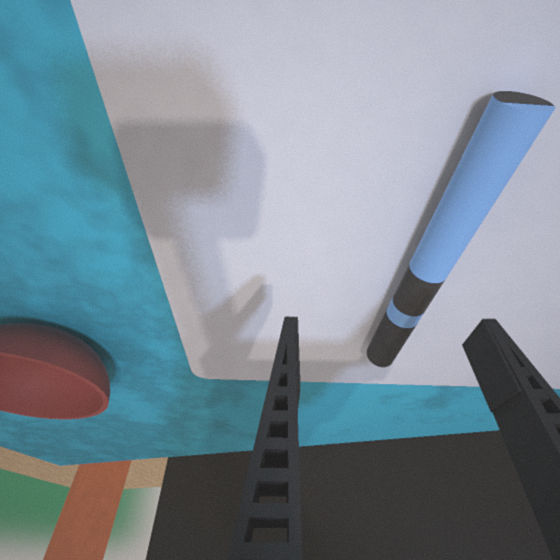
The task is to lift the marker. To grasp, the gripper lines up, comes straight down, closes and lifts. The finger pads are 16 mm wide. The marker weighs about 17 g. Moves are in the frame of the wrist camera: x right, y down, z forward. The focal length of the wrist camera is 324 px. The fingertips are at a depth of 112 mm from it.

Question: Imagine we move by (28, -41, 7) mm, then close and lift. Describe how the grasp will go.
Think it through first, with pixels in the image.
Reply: Open fingertips: (373, 216) and (536, 218)
Their height above the table: 9 mm
Way in: clear.
The fingers overlap it by 7 mm from their tips.
Width at the pads: 16 mm
Once gripped, the pads press on it about 5° from head-on.
Weight: about 17 g
Center of mass: (425, 274), 31 mm horizontally from the middle of where it's gripped
The pads can hold that.
Answer: It's held firmly, and lifts cleanly.
